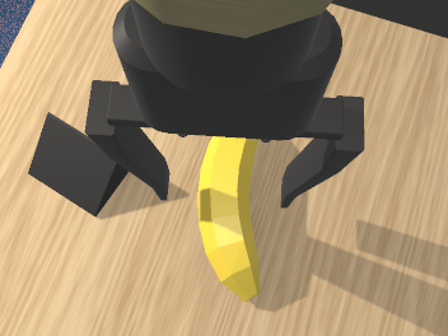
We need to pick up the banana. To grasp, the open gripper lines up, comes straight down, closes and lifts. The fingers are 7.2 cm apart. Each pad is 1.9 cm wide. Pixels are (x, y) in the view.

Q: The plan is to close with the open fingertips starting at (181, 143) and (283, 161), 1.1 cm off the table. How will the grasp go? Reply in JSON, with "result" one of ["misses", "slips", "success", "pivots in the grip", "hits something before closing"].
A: {"result": "success"}
